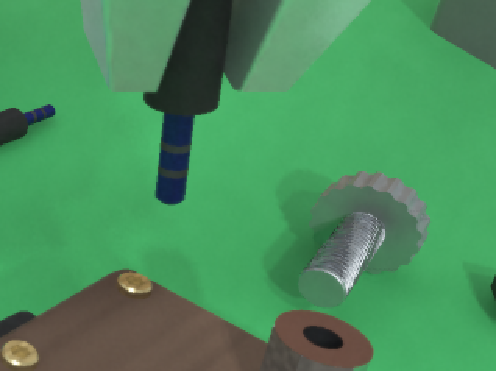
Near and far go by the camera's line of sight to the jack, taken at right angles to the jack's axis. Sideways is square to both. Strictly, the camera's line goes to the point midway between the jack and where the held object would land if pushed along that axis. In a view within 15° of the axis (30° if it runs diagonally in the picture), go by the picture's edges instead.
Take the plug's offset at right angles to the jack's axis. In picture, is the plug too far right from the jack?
No
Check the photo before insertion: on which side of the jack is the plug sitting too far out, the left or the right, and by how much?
The left, 19.4 mm
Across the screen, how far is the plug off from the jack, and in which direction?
19.4 mm to the left
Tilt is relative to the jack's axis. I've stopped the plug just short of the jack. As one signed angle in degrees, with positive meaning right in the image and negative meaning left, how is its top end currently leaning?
-4.3°
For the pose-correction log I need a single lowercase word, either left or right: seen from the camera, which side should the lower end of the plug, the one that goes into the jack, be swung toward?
left
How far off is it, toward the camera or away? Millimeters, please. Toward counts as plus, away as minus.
-9.2 mm
